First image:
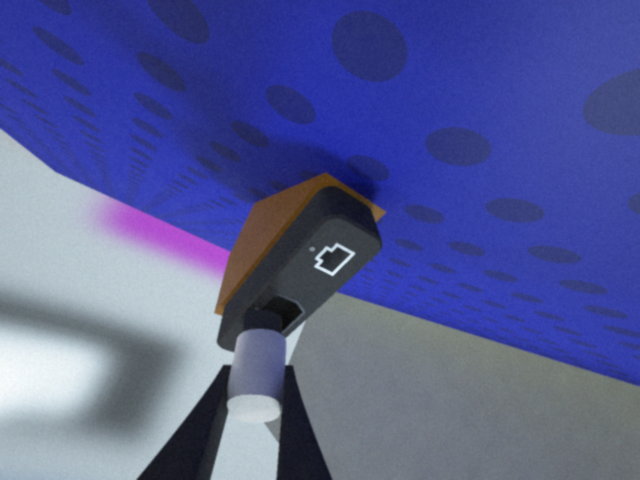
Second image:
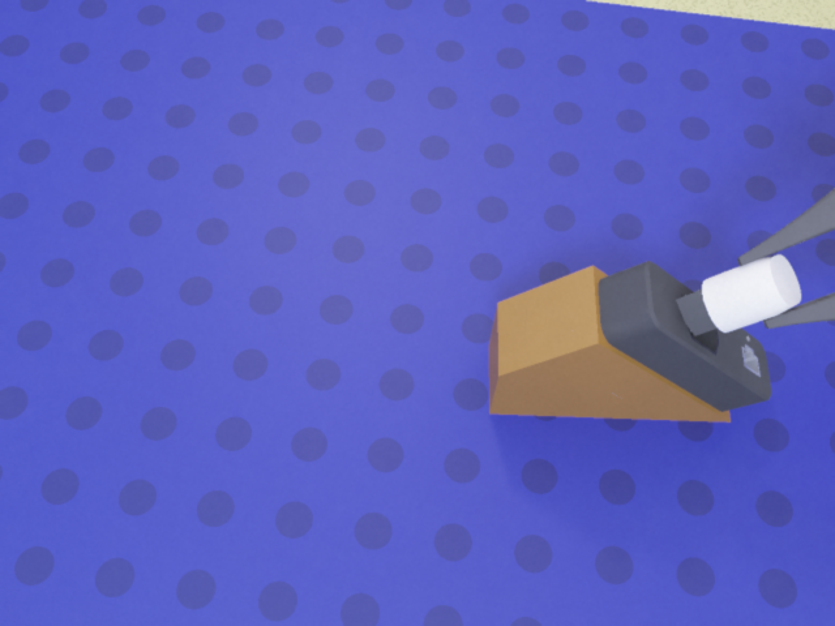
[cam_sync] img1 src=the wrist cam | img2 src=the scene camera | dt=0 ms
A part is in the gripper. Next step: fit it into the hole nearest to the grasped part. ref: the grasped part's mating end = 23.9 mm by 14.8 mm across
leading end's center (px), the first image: (265, 326)
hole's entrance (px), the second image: (701, 326)
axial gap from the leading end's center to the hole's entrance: 1.6 mm
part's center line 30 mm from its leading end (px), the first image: (256, 395)
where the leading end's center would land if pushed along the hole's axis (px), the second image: (691, 314)
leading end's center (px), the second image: (695, 313)
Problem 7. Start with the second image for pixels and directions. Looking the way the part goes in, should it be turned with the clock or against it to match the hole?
With it
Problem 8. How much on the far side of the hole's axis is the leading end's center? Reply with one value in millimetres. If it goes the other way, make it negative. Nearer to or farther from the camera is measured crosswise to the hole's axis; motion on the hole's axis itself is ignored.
-5.2
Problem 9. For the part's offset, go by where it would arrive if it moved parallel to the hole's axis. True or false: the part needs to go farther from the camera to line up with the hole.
True
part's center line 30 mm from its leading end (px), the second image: (772, 285)
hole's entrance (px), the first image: (278, 316)
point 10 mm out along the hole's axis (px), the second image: (726, 319)
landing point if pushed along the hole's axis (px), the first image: (265, 323)
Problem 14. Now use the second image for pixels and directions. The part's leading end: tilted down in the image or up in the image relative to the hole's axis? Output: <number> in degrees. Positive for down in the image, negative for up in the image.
2
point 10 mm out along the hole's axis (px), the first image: (277, 336)
